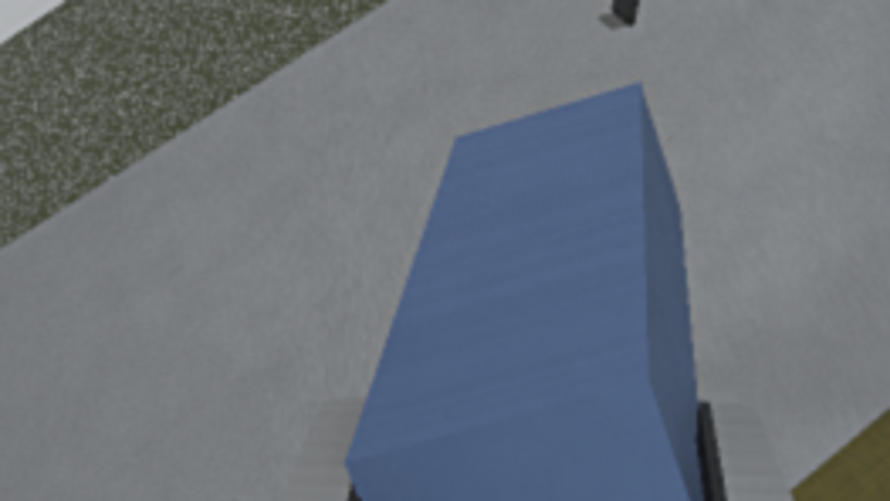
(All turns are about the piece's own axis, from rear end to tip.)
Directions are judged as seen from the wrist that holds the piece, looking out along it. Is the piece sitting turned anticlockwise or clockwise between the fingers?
Anticlockwise
